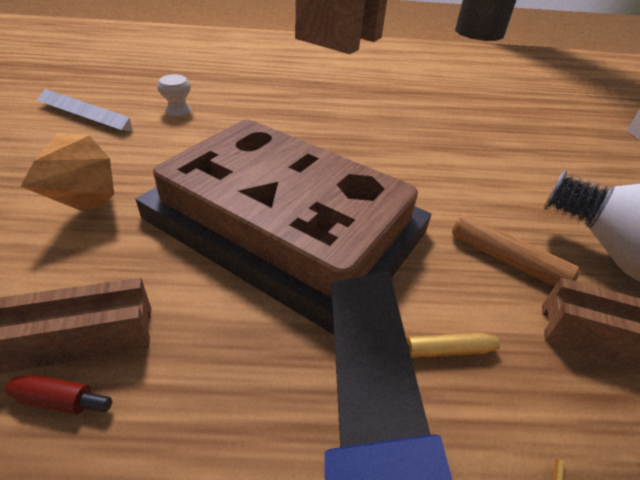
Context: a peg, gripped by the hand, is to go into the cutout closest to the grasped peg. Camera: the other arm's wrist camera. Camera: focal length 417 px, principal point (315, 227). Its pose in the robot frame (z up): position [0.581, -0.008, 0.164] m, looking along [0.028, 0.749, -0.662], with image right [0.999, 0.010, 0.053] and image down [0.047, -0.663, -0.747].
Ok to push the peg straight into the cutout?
Yes. It's lined up and straight, so slide it straight in.

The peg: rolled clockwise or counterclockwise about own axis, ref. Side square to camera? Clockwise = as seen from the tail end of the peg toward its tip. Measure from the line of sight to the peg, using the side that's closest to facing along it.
clockwise

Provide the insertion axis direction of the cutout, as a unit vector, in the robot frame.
[0.00, 0.00, -1.00]

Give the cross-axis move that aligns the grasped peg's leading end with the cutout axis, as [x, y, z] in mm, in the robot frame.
[-0.1, 0.1, 0.0]

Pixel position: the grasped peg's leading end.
(339, 38)

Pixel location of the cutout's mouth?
(322, 222)

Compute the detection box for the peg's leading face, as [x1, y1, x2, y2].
[298, 25, 378, 53]

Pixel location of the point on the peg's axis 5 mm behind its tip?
(340, 23)

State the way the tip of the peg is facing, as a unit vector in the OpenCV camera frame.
[-0.05, 0.74, 0.67]

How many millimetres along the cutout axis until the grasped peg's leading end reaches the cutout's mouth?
84 mm

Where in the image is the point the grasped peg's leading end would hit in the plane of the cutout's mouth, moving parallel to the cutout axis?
(323, 222)

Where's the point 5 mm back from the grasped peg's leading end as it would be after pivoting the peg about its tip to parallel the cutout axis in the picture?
(340, 23)

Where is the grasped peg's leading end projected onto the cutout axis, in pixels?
(338, 38)
